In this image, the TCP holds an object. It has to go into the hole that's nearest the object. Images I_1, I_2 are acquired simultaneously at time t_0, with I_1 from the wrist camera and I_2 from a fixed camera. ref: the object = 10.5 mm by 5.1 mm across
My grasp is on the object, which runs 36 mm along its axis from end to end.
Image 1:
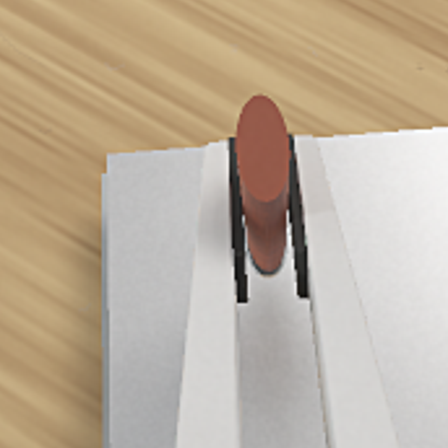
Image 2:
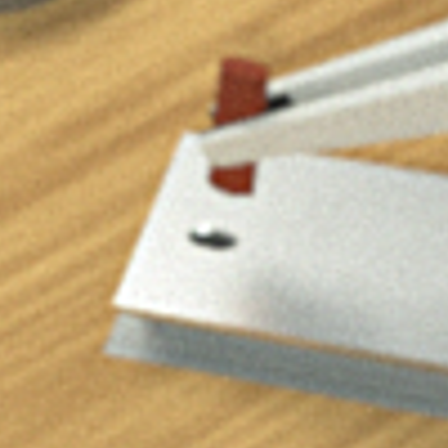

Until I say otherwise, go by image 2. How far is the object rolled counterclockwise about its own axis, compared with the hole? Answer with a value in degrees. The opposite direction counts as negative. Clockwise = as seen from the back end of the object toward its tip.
-1
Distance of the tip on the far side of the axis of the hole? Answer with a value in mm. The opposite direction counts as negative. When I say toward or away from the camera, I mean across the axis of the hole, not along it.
-1.6
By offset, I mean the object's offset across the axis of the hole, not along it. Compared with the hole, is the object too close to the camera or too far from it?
Too close
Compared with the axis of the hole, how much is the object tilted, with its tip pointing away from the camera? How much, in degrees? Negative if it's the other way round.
3
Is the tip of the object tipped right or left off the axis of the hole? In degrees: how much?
left, 8°
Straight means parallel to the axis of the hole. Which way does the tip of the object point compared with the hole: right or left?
Left
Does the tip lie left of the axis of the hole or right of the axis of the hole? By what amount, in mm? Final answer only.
right, 4.7 mm
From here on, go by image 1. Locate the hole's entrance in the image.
(265, 238)
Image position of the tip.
(266, 229)
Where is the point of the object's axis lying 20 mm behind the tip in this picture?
(264, 189)
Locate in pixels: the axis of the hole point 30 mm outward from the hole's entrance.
(260, 149)
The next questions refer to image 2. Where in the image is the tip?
(230, 186)
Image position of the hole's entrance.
(212, 238)
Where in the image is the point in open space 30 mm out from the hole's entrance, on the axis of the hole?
(203, 138)
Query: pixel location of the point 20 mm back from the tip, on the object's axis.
(238, 121)
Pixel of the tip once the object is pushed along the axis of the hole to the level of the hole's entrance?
(235, 242)
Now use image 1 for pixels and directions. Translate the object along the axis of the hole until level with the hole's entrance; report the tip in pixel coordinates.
(268, 272)
